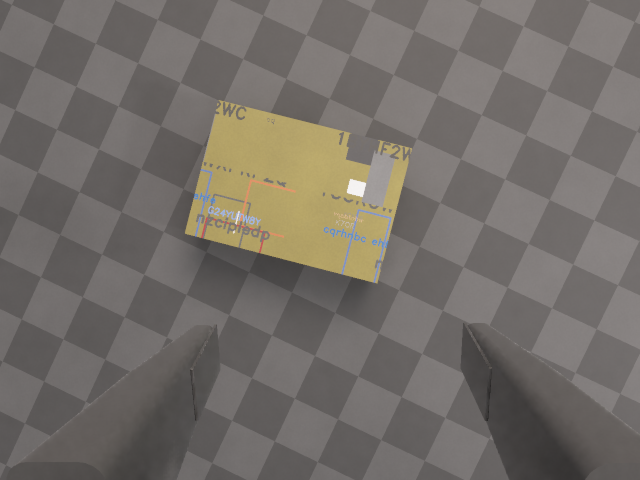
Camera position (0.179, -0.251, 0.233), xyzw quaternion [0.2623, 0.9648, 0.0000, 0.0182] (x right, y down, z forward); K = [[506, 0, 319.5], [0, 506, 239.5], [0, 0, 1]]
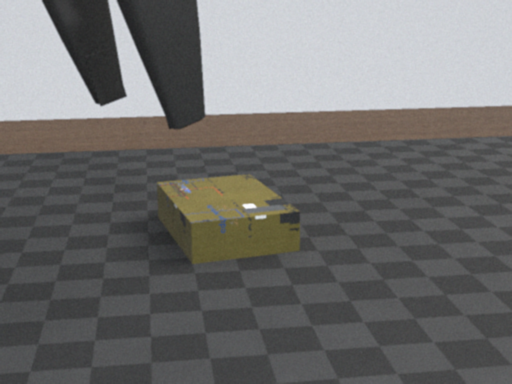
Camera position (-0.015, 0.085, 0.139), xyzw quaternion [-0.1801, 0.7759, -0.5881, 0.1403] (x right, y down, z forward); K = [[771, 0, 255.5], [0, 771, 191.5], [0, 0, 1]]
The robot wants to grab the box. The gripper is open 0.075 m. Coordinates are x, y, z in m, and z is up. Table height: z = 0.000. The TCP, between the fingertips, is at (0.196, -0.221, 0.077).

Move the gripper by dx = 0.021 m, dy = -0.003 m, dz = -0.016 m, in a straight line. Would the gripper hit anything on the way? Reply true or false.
false
